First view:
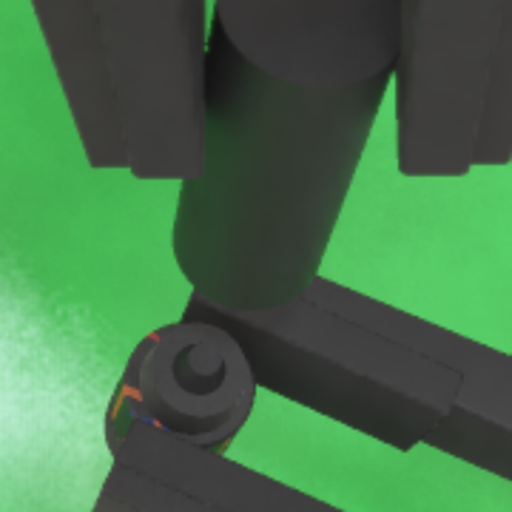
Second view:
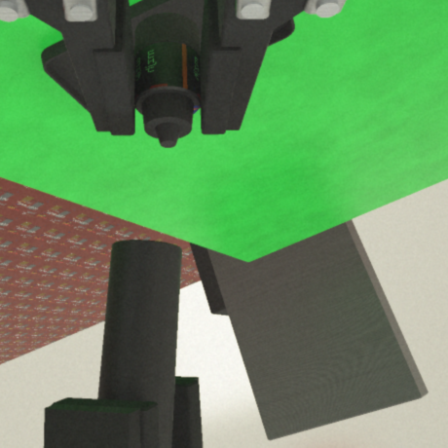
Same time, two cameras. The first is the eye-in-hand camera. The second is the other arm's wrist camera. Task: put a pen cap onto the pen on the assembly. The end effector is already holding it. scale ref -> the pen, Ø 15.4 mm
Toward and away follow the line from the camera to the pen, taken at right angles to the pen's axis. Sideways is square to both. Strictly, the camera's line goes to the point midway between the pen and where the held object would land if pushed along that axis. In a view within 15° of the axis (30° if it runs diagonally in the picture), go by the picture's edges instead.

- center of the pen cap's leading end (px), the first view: [247, 242]
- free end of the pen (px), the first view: [205, 359]
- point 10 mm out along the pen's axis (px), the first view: [217, 337]
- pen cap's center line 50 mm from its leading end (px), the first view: [312, 8]
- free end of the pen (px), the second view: [168, 144]
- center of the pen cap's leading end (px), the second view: [147, 246]
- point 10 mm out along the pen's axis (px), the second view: [168, 176]
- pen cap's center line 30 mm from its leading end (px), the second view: [138, 364]
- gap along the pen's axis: 30 mm
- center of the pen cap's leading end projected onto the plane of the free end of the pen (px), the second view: [147, 147]
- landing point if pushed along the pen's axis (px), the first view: [208, 316]
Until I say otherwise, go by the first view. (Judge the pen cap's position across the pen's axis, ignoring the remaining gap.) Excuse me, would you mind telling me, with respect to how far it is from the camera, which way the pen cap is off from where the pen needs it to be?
Too far from the camera
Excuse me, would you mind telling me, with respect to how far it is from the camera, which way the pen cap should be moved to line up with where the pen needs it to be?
Nearer the camera
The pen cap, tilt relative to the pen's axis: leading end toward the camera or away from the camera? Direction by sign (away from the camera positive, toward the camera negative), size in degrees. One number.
-4
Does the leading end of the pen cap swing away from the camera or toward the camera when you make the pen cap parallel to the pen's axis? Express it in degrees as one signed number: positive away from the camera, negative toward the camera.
4
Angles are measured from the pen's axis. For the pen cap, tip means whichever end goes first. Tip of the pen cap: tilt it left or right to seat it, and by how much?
Left by 6°
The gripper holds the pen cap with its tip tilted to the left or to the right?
The tip is tilted to the right.
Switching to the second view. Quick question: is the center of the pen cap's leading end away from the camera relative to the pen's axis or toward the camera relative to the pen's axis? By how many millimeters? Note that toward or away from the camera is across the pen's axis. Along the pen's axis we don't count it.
away, 2 mm
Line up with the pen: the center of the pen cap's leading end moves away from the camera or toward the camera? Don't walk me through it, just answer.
toward
